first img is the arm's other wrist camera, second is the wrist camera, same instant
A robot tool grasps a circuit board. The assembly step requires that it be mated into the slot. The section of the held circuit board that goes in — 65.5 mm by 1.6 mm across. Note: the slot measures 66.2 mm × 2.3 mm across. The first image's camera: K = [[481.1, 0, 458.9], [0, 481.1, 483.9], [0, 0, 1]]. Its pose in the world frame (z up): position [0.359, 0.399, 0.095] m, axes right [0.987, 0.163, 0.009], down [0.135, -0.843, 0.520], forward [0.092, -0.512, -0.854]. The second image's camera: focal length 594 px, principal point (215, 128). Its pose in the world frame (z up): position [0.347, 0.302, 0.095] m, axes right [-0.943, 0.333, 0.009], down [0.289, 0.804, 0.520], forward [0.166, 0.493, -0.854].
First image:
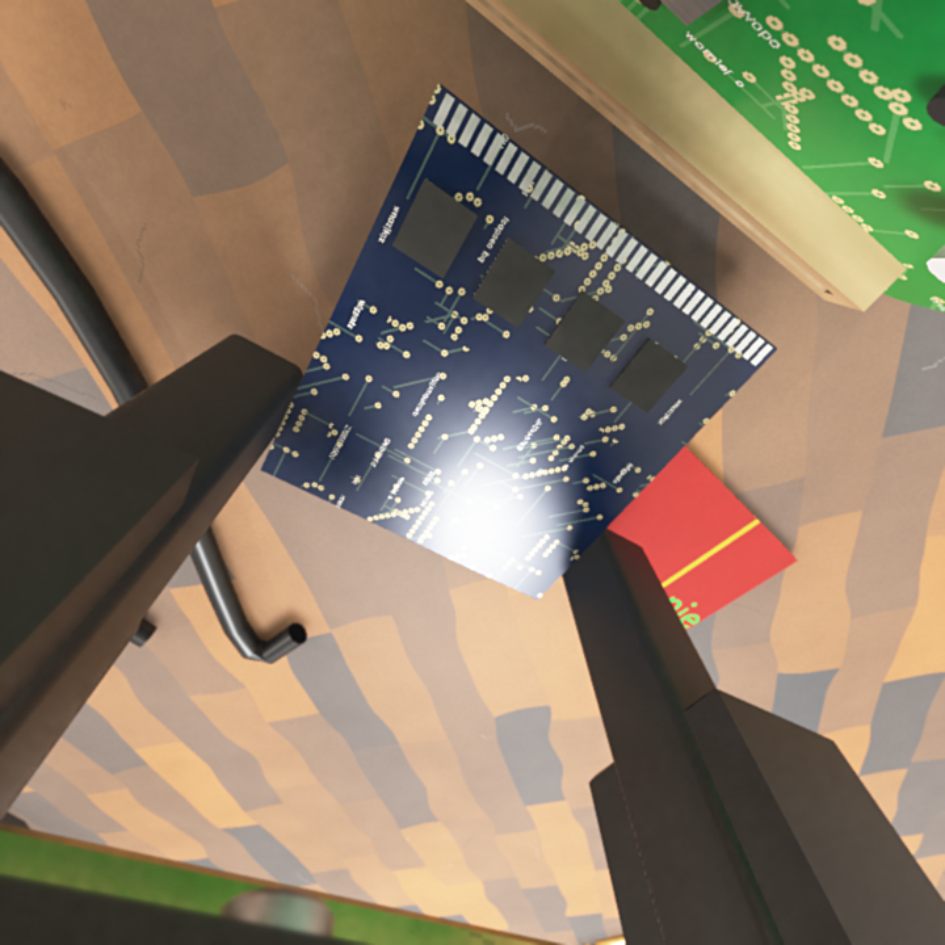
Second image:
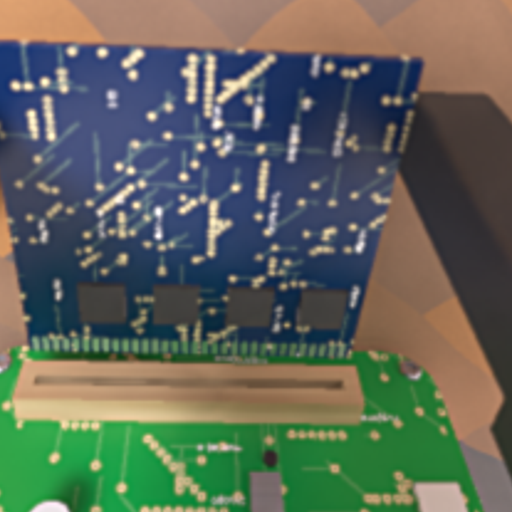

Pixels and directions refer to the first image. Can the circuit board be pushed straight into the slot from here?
Yes. It's lined up and straight, so push it straight in.
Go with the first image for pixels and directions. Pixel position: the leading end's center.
(628, 232)
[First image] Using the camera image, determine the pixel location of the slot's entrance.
(676, 164)
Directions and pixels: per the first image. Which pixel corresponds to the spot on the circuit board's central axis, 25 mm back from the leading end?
(530, 371)
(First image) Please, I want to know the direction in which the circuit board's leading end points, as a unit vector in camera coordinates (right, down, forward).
[0.52, -0.73, -0.44]
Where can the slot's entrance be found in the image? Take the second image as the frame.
(190, 382)
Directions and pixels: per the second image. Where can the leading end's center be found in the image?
(191, 351)
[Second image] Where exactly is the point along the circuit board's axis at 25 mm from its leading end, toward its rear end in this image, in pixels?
(194, 261)
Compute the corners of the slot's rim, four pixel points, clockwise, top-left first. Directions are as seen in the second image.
(38, 374), (340, 379), (342, 389), (36, 384)
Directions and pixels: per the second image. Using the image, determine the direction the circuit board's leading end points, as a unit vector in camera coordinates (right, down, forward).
[-0.05, 0.85, 0.52]
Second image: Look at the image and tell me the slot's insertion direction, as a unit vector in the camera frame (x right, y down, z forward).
[-0.04, 0.85, 0.52]
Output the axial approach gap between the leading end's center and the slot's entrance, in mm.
10
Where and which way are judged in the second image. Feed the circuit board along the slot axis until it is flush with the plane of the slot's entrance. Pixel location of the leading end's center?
(190, 381)
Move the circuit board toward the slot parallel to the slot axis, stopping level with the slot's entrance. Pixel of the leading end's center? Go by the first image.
(675, 164)
